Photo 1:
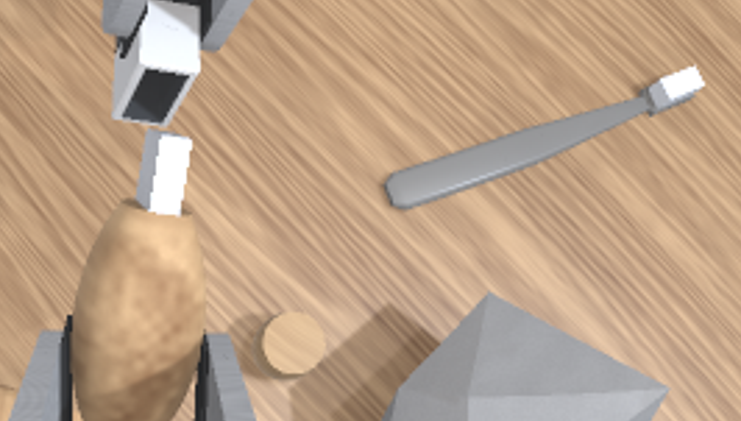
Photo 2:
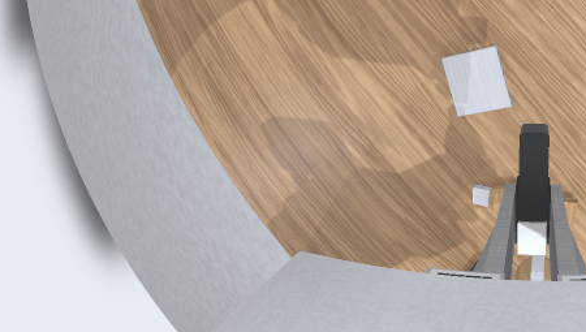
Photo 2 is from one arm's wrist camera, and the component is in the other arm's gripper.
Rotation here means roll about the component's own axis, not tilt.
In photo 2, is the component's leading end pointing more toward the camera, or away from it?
toward
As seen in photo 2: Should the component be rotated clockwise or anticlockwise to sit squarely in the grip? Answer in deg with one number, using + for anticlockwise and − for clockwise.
-10
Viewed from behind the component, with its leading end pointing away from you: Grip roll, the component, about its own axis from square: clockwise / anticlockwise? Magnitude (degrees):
clockwise, 10 degrees
